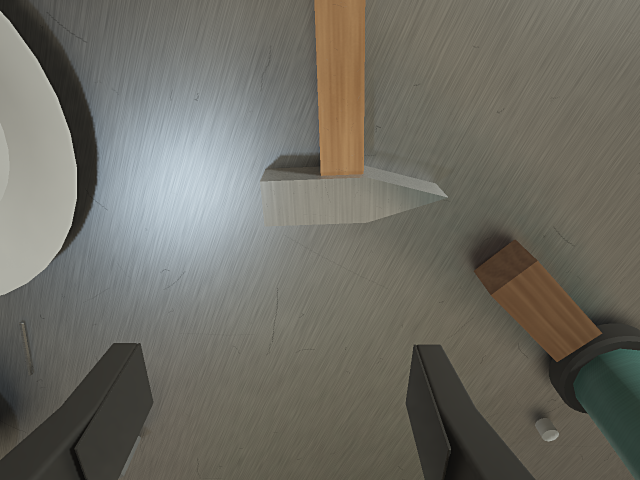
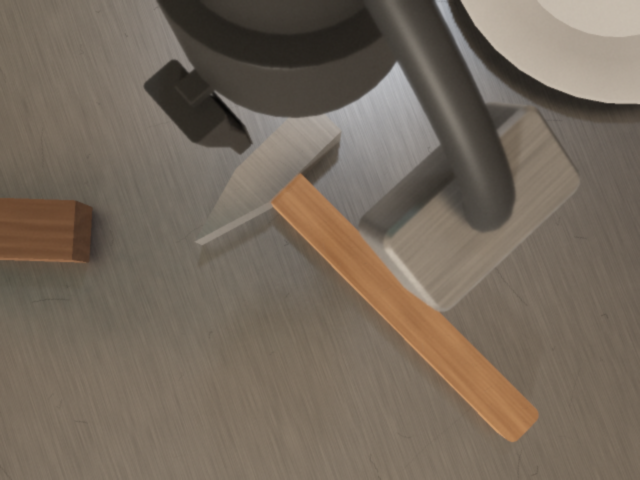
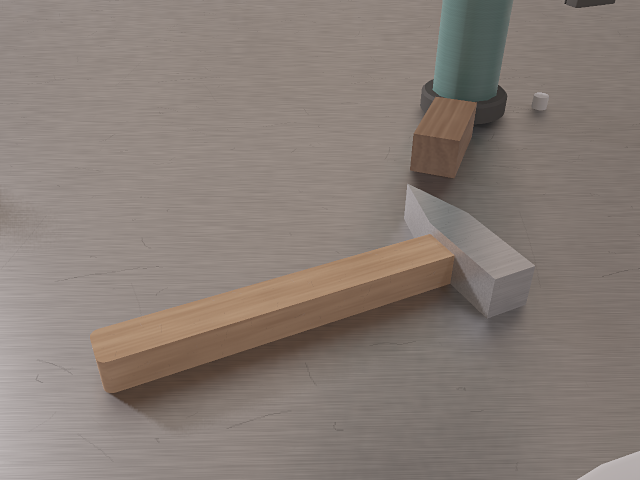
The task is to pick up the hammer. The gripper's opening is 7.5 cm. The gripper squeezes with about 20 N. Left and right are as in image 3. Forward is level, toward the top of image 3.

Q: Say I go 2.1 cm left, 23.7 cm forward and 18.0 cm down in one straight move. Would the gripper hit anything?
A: Yes
